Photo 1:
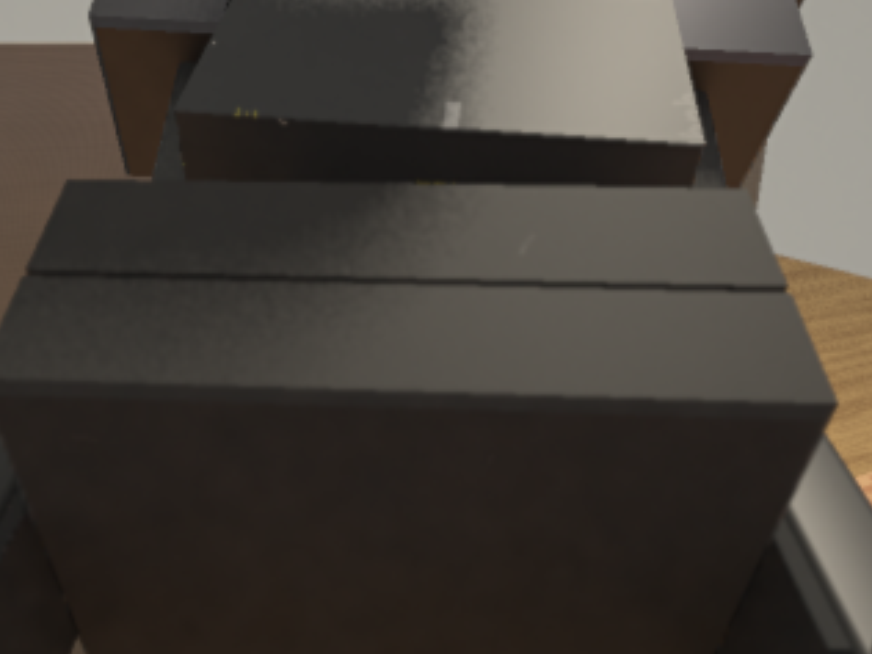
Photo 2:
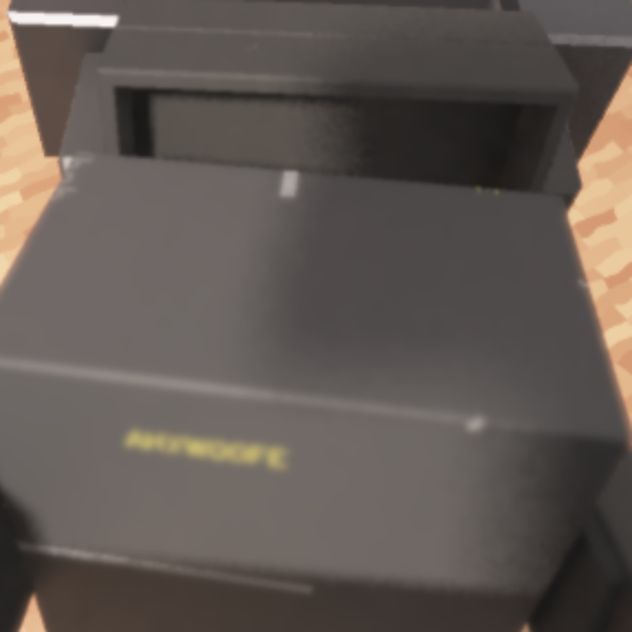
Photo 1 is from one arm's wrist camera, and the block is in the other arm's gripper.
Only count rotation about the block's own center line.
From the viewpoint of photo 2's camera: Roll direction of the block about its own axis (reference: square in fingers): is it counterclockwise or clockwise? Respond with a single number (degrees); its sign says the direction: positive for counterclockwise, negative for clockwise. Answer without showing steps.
-3

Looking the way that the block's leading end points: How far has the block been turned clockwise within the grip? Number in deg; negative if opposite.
3
